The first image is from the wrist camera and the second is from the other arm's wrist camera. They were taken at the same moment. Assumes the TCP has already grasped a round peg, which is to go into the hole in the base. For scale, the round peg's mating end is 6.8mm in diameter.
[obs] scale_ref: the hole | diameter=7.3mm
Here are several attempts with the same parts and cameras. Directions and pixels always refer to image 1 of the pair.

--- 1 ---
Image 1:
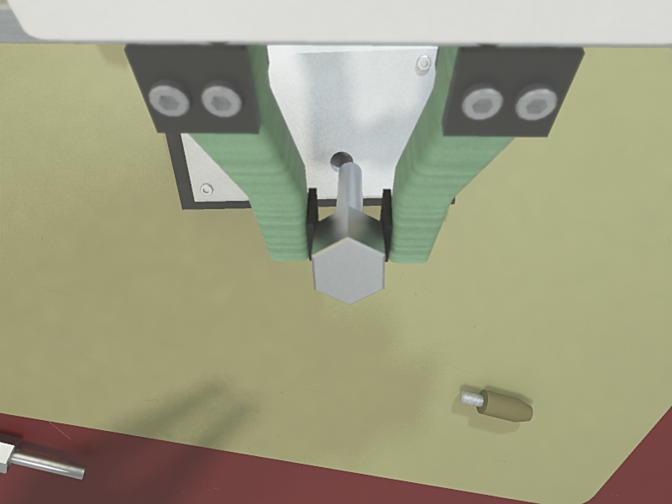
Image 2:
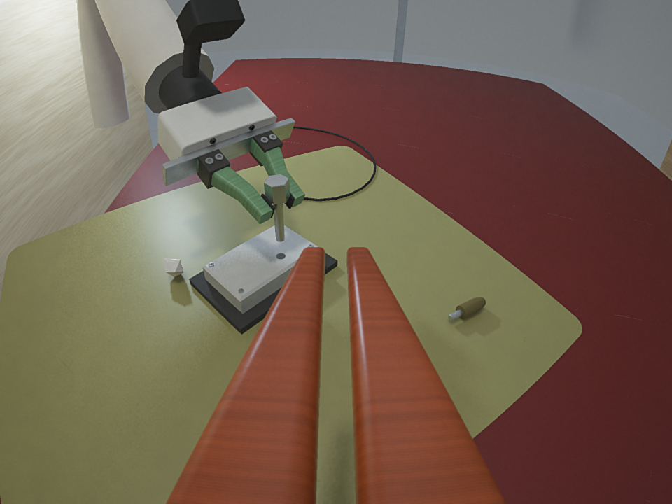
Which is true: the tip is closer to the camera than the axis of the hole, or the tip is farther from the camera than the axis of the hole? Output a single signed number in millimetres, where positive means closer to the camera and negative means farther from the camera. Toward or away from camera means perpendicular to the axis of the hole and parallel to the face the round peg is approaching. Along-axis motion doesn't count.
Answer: 2.7
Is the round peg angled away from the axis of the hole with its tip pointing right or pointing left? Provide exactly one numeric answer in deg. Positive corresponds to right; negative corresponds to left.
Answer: 0.0
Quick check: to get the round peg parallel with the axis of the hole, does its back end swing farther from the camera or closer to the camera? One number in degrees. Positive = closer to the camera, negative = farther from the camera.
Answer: -0.1
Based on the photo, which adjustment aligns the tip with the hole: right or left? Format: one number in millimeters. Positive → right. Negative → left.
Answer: -2.6
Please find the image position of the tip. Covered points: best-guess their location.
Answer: (350, 172)
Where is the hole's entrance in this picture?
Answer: (341, 162)

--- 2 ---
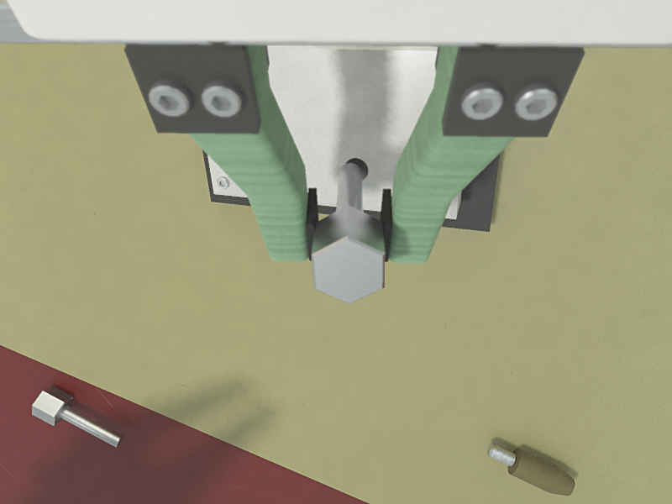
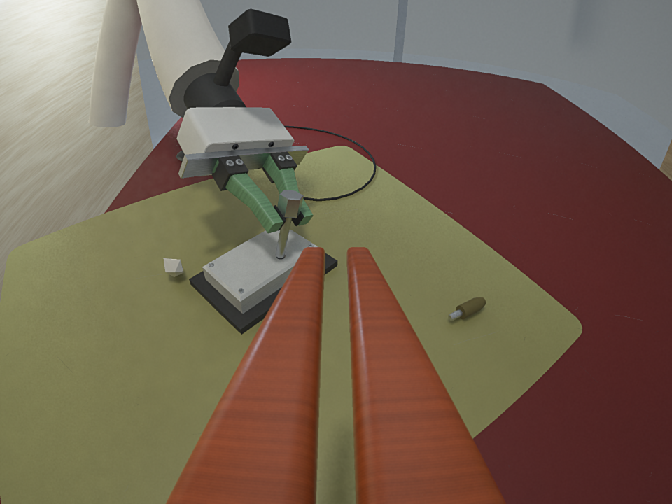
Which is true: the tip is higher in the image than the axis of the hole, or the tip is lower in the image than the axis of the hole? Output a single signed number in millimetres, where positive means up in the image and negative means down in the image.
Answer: -0.7
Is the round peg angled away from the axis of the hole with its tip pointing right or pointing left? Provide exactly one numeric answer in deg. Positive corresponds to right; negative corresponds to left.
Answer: -15.4
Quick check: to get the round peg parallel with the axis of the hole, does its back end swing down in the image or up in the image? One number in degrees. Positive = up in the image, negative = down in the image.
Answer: 1.0
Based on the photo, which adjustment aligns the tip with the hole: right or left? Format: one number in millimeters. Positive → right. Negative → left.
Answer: 1.3
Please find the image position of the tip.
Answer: (350, 173)
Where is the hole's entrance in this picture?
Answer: (356, 169)

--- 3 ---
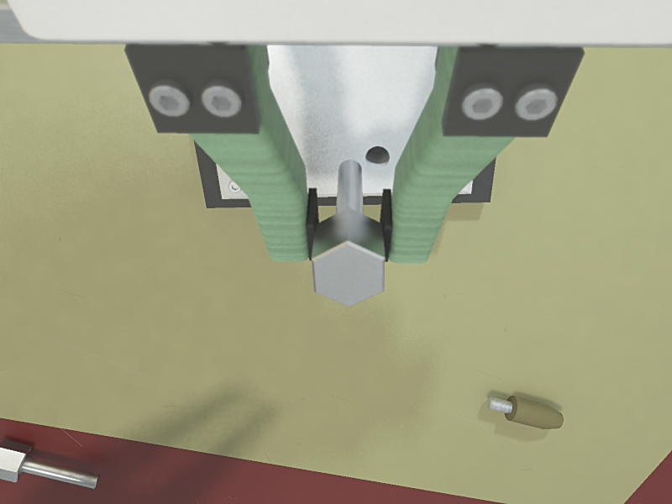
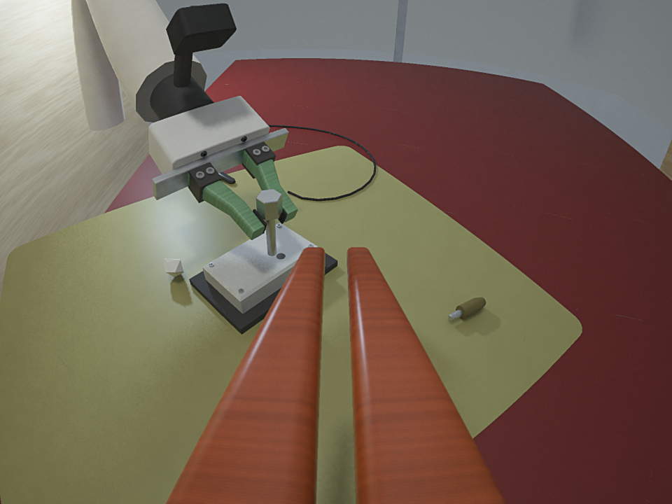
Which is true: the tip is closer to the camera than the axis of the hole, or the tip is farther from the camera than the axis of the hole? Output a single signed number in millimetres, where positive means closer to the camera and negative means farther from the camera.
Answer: 0.0
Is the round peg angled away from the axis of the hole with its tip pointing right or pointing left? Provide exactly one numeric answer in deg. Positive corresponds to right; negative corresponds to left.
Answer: 0.1
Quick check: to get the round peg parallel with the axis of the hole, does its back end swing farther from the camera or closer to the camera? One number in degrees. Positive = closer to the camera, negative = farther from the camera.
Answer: 2.4
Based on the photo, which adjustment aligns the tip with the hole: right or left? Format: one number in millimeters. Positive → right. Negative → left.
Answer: 8.2
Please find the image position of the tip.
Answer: (350, 170)
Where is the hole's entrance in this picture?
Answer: (377, 157)

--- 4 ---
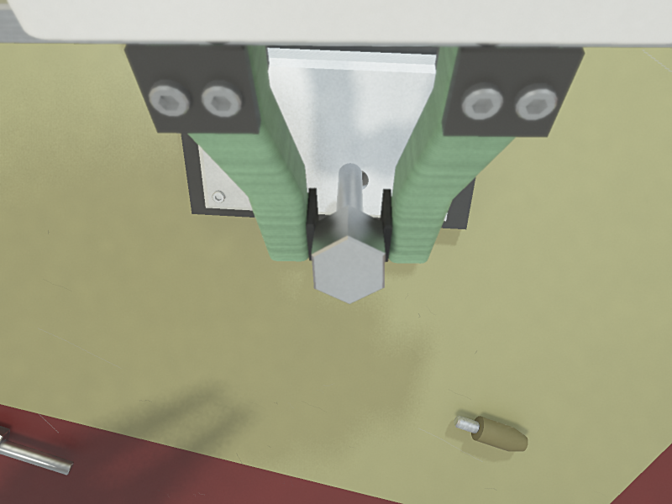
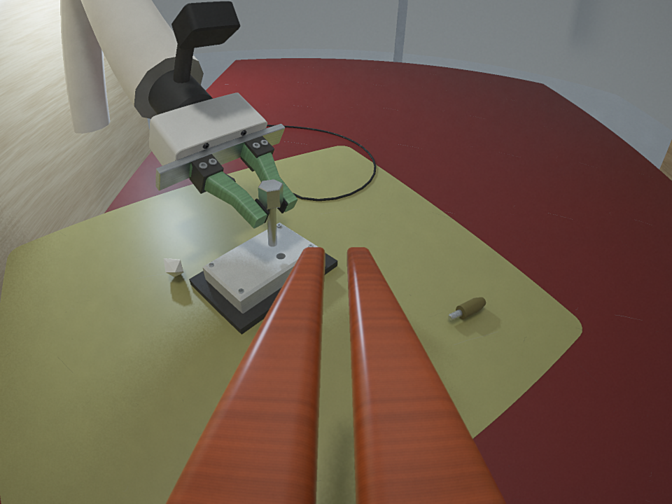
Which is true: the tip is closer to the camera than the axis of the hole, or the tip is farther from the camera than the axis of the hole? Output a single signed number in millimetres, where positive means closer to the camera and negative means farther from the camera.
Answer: 6.1
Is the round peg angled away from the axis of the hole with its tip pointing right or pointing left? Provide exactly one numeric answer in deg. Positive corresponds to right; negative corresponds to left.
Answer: -2.4
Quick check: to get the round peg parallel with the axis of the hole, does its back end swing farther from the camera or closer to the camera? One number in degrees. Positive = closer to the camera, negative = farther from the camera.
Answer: 0.0
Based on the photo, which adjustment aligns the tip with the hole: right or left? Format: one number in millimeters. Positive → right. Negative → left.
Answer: 2.2
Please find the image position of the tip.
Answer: (350, 173)
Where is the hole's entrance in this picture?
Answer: (357, 180)

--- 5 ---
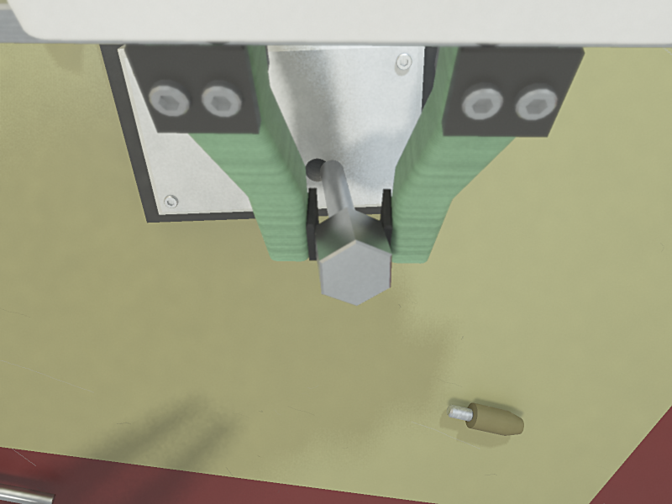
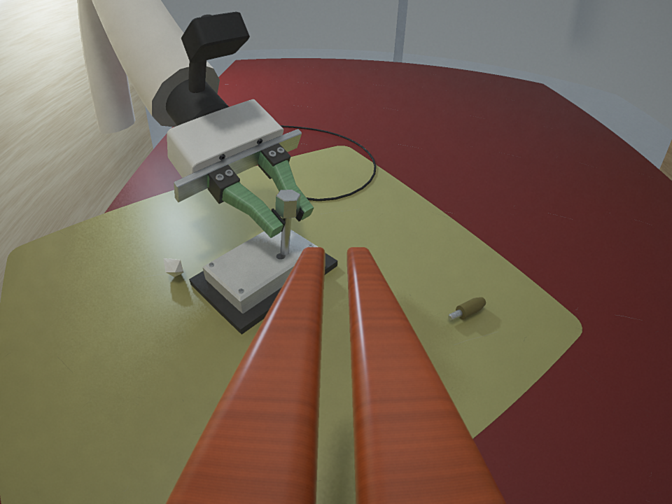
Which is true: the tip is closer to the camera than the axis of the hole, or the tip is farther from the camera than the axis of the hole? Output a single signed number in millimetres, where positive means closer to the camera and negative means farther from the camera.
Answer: 0.4
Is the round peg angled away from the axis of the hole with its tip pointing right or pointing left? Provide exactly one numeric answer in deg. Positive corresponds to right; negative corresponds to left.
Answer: -5.8
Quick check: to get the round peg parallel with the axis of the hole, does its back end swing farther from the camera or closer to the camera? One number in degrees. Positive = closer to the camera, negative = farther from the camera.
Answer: 1.4
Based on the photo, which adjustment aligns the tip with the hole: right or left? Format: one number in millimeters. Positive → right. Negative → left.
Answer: -4.1
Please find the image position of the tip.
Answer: (331, 170)
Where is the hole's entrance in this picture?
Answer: (317, 170)

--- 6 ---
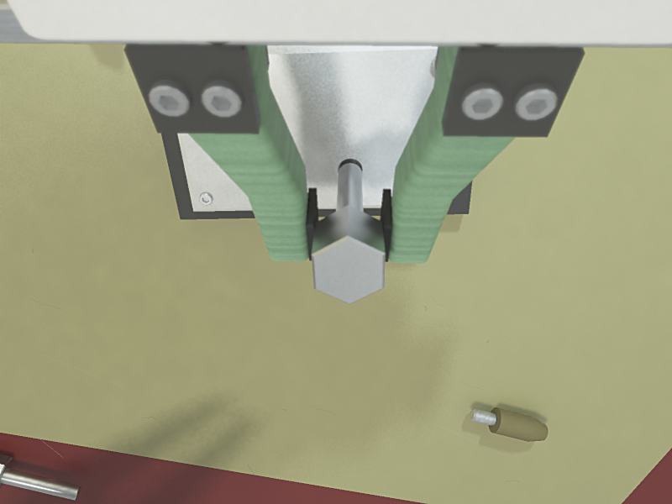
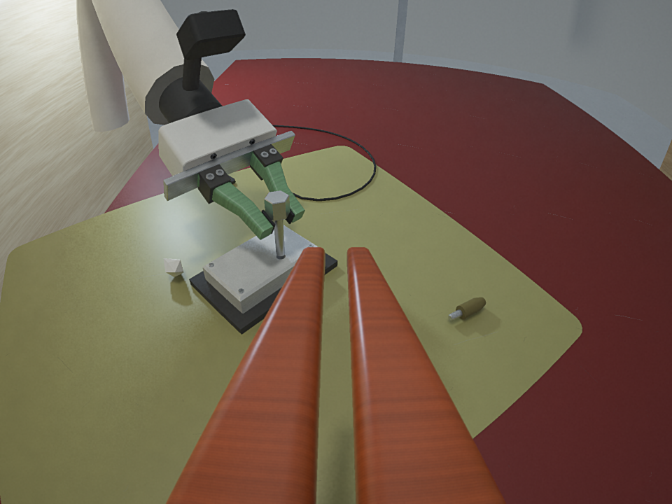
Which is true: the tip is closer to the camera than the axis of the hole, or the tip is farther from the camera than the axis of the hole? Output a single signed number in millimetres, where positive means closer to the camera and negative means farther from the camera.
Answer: 0.0
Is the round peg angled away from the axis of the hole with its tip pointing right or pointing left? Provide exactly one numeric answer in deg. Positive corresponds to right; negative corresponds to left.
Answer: 0.0
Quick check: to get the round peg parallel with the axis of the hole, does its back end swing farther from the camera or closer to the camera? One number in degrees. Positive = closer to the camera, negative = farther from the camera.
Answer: 0.0
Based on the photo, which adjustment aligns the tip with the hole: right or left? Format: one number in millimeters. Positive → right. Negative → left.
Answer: 0.0
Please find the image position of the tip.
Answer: (350, 173)
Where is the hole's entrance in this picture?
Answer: (350, 170)
